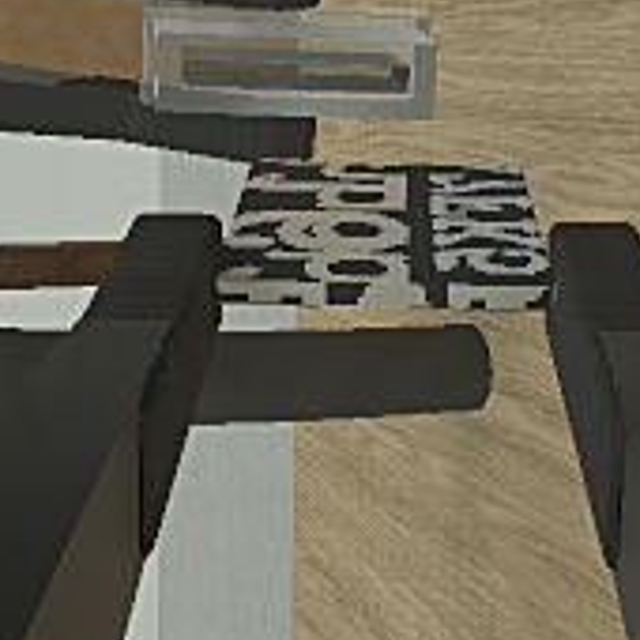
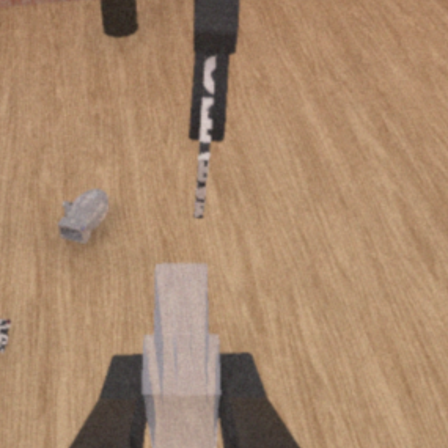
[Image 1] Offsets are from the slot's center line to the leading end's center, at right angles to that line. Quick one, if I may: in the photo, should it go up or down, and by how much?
Up, 4.2 mm

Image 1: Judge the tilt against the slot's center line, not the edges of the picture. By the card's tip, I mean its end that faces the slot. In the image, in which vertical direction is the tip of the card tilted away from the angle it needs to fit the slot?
Up

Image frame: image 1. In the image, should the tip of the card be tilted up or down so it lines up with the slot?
down

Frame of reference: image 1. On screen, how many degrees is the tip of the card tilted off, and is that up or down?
4°, up

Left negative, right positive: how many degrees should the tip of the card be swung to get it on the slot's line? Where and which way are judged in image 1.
-8°

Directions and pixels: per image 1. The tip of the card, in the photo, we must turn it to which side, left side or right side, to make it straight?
left

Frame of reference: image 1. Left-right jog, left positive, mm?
5.2 mm

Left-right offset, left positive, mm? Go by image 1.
-5.2 mm

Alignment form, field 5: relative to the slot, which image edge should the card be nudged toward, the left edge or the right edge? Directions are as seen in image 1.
Left edge

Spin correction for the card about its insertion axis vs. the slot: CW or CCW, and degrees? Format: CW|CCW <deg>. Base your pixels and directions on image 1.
CW 3

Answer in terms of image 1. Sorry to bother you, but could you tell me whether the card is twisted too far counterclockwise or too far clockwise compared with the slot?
Counterclockwise

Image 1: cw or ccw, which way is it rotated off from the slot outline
ccw
